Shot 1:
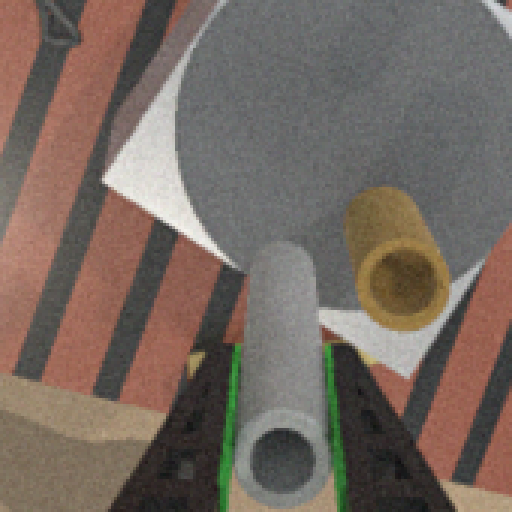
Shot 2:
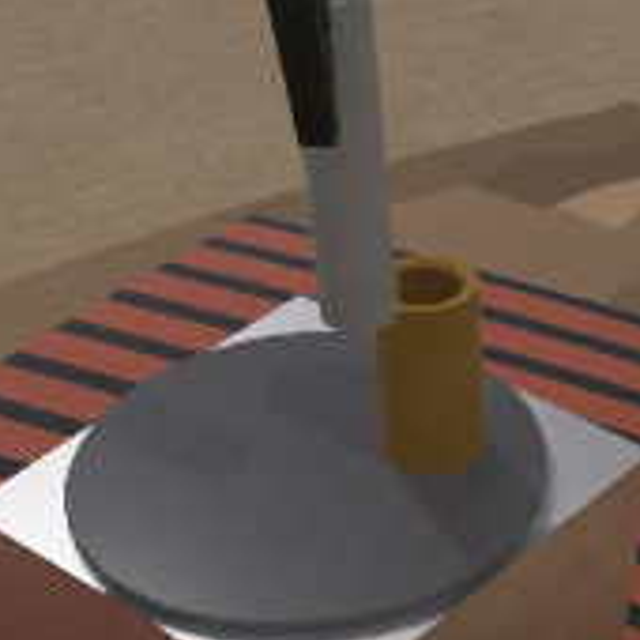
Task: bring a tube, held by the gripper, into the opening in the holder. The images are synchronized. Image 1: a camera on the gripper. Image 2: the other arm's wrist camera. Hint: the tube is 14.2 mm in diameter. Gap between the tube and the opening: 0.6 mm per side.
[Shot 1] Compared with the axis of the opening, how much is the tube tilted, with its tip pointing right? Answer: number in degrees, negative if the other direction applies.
0
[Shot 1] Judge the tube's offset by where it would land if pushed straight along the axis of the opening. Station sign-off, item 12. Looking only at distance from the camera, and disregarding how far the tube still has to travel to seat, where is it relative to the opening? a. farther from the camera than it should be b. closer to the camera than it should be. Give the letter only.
b
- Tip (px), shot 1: (282, 273)
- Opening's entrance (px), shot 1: (404, 285)
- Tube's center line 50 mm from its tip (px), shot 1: (282, 406)
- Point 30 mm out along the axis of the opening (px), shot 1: (427, 352)
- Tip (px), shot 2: (359, 311)
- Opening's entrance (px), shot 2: (422, 282)
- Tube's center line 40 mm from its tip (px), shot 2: (339, 114)
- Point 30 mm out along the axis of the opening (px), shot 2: (413, 147)
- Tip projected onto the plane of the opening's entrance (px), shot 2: (363, 359)
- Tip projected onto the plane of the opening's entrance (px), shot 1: (282, 254)
